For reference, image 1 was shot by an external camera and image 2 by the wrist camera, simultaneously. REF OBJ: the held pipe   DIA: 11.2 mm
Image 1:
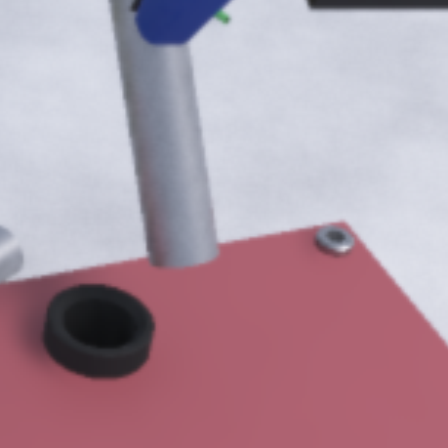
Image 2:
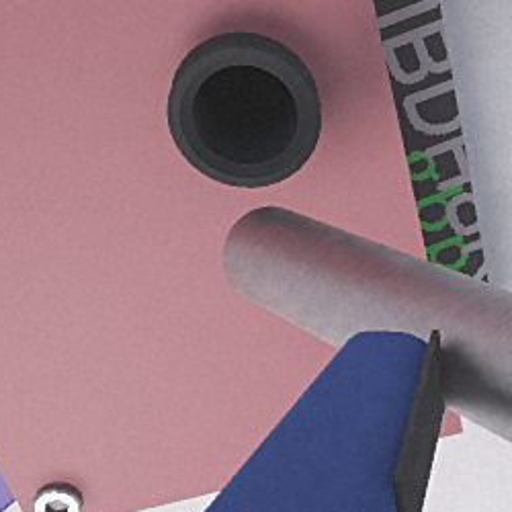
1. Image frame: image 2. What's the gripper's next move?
Tilt the held pipe's rear end 26° left and 14° farther from the camera, pivoting on its tip. Shift the held pipe 3.2 mm left and 12.2 mm closer to the camera. Then push it straight in.
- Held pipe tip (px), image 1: [184, 257]
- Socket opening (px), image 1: [100, 317]
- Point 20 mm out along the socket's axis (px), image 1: [119, 221]
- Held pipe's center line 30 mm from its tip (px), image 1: [156, 74]
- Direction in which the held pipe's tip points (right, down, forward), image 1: [0.19, 0.96, 0.22]
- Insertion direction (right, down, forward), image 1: [-0.04, 0.77, 0.63]
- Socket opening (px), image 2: [245, 119]
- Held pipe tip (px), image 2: [268, 254]
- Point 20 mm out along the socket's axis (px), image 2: [240, 184]
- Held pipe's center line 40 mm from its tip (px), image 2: [482, 351]
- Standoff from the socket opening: 10.6 mm
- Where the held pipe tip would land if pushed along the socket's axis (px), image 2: [269, 216]
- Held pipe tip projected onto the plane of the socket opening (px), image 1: [172, 306]
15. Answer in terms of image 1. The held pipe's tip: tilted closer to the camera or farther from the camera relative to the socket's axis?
Closer
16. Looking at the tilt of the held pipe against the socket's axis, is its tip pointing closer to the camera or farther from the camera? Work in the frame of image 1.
Closer
